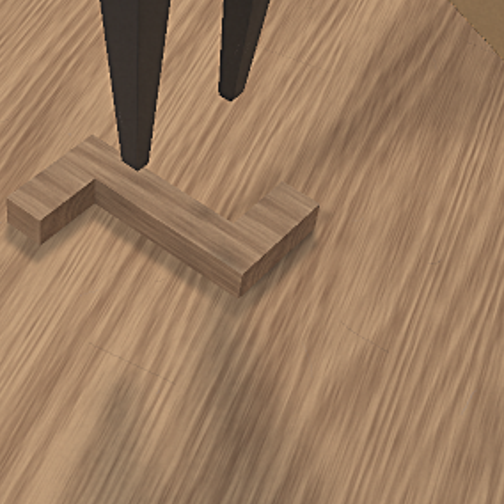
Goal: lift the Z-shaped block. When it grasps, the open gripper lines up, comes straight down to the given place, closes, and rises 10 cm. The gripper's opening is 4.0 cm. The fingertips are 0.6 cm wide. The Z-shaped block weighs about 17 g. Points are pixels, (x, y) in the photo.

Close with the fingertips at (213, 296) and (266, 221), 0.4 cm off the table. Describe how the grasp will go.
A finger hits the Z-shaped block on the way in.
